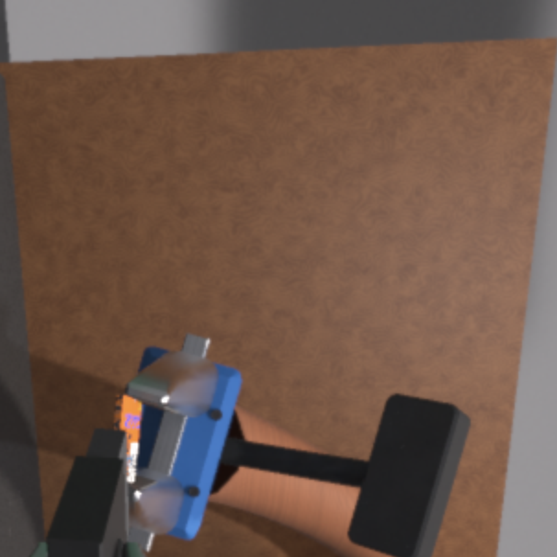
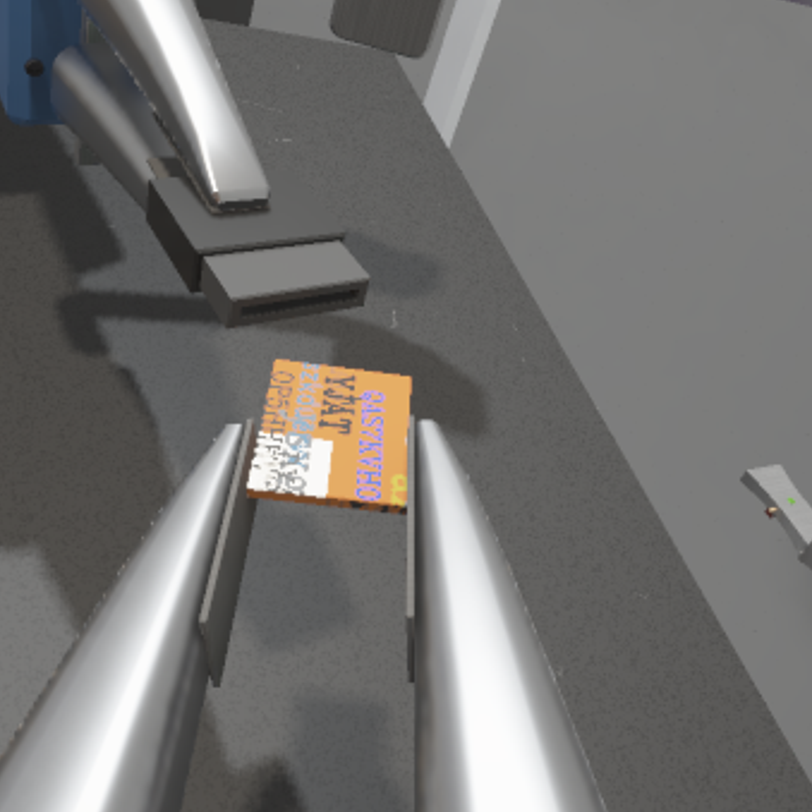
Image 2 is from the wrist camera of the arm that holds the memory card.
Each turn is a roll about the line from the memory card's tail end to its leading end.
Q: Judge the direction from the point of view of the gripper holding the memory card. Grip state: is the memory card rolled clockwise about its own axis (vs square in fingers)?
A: yes
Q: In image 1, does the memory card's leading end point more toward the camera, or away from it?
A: toward
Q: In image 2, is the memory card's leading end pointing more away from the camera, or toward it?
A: away
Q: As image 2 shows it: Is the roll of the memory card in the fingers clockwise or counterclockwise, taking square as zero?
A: clockwise
